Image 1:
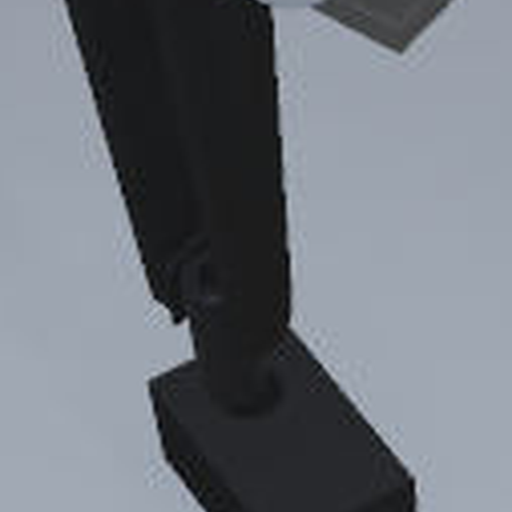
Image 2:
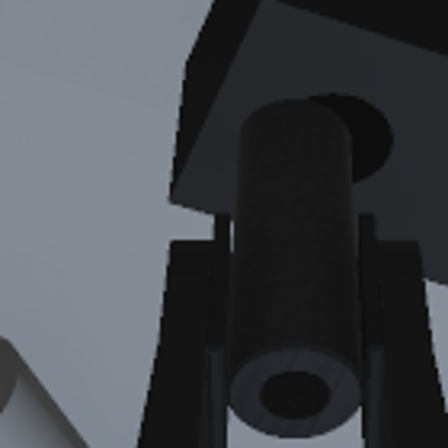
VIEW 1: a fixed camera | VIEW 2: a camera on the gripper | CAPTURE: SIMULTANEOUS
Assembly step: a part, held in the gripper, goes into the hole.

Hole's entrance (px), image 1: [250, 392]
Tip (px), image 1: [232, 382]
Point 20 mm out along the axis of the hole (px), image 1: [237, 320]
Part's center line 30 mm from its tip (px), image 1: [213, 275]
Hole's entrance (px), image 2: [333, 140]
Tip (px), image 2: [293, 143]
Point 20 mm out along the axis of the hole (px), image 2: [335, 292]
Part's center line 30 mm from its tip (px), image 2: [295, 392]
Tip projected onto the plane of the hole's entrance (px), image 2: [293, 141]
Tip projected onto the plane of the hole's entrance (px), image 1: [232, 383]

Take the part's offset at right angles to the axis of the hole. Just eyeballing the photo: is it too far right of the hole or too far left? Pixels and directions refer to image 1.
It's too far left.

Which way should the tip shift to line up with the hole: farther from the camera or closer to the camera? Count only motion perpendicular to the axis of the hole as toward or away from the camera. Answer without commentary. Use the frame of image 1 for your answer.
Closer

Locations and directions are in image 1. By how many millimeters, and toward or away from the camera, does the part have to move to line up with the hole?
2.8 mm toward the camera.

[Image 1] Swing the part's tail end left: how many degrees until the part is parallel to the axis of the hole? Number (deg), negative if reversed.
0
